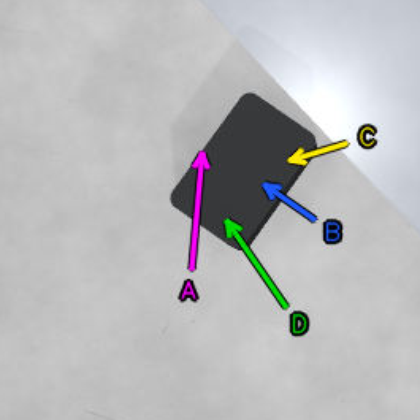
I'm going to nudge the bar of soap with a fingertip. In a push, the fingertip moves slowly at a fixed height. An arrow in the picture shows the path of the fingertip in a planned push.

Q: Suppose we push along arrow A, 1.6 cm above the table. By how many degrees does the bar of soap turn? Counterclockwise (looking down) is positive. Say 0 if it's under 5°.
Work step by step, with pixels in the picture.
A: The push goes from (191, 268) to (202, 153).
In the picture, it goes mostly up.
The center of mass is at (245, 172).
The push's line passes left of the center of mass.
Pushing up, left of the center of mass, turns it clockwise.
Answer: -34
